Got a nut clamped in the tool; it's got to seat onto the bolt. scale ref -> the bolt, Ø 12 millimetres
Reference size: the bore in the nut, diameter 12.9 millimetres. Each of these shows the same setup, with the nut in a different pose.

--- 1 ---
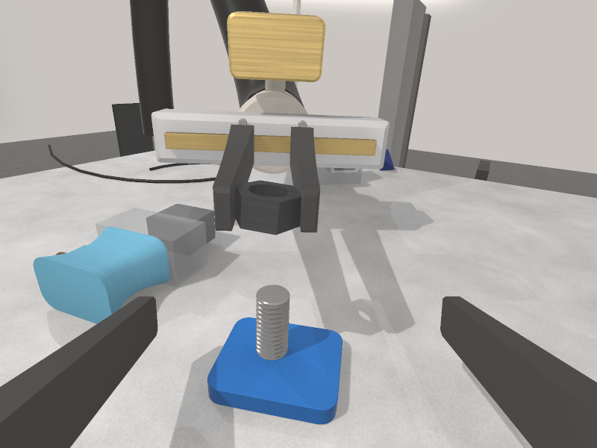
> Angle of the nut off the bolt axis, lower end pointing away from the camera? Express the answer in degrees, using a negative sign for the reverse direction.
-1
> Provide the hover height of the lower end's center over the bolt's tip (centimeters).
2.57

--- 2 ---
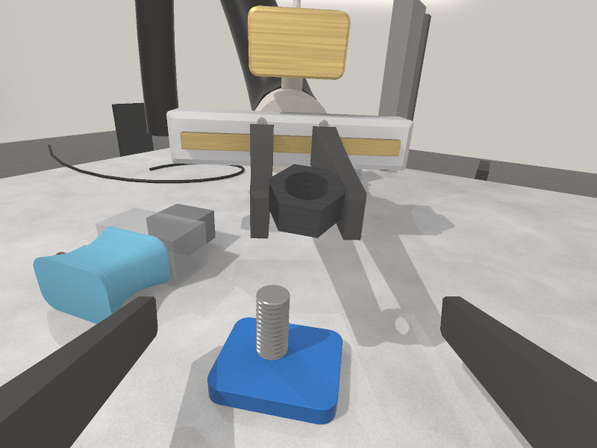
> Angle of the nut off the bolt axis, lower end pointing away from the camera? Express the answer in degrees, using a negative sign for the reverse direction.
+19
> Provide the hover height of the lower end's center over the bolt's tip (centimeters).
3.12

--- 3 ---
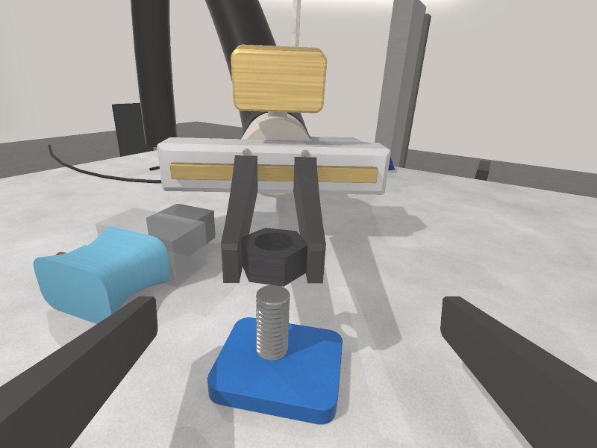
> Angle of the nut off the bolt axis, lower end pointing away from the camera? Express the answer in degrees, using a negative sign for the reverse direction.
0
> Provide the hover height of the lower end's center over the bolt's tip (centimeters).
0.99

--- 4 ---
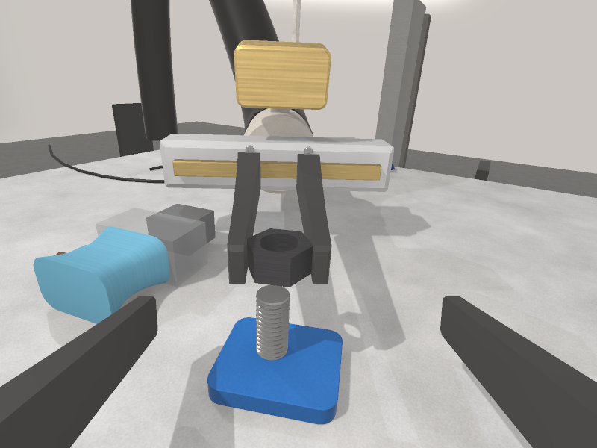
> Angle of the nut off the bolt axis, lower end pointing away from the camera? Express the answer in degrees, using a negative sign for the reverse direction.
0
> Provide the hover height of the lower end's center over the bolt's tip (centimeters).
0.96
